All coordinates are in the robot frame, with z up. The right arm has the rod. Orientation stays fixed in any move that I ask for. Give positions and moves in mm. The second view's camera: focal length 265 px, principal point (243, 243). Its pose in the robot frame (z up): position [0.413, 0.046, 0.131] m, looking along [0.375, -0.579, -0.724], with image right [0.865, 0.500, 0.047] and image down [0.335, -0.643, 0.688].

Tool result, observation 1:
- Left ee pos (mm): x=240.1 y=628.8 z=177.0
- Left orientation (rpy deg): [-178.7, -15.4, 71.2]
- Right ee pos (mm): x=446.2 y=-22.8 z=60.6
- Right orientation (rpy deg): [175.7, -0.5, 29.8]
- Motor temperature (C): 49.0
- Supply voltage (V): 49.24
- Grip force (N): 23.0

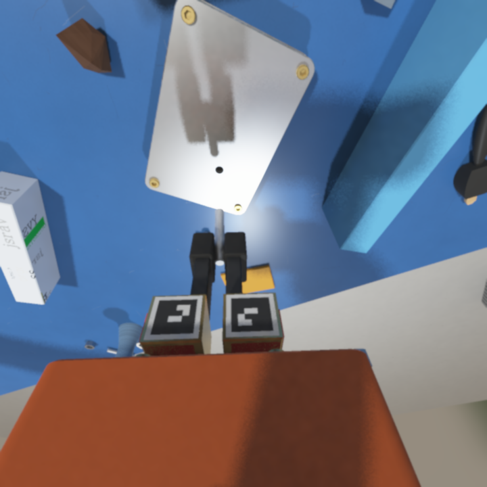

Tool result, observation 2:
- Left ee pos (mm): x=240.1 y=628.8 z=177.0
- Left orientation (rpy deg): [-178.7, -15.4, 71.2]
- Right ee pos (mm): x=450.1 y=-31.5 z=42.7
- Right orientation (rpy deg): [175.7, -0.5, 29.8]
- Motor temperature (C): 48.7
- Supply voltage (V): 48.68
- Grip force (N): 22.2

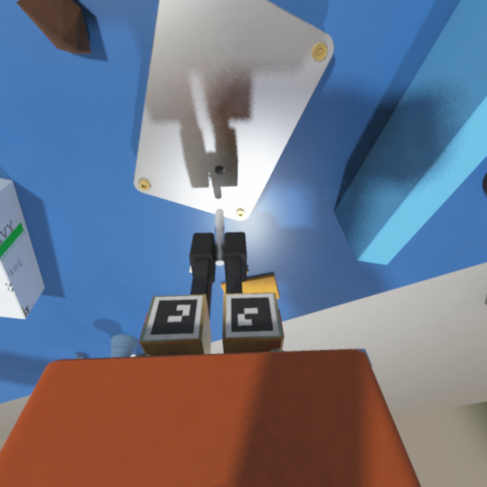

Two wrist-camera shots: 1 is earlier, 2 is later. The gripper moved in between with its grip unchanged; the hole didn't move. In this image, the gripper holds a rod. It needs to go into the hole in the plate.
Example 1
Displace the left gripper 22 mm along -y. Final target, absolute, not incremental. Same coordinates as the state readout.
x=240.1 y=606.8 z=177.0
